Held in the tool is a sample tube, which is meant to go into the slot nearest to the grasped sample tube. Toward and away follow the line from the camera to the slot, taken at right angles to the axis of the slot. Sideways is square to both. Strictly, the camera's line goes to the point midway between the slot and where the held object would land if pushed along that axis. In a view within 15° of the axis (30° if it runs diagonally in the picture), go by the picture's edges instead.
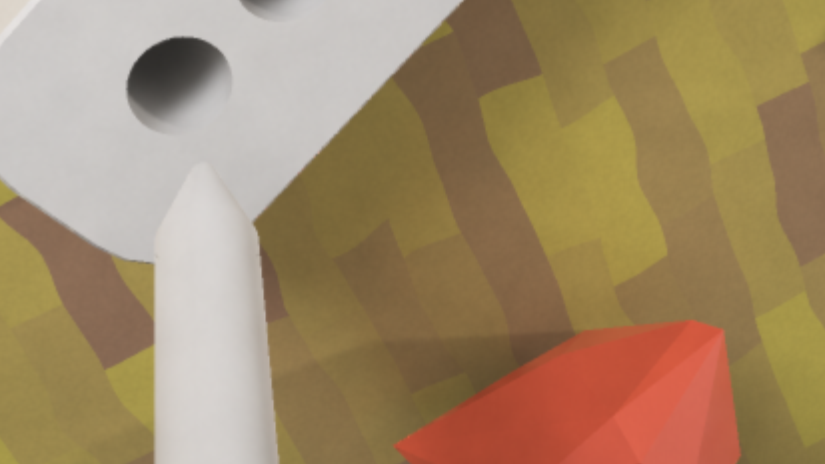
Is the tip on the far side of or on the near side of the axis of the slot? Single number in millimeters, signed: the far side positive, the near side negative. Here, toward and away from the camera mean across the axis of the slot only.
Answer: 3.5
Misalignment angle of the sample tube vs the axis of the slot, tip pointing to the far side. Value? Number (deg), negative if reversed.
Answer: -13
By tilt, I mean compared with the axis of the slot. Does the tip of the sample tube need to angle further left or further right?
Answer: Further left
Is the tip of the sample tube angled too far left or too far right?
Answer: Too far right
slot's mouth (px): [179, 86]
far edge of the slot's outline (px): [198, 130]
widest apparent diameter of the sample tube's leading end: 24 px
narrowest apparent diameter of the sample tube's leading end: 17 px
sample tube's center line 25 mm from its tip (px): [215, 425]
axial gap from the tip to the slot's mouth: 10.2 mm
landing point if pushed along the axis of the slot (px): [182, 120]
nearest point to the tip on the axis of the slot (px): [201, 135]
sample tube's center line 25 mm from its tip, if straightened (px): [275, 347]
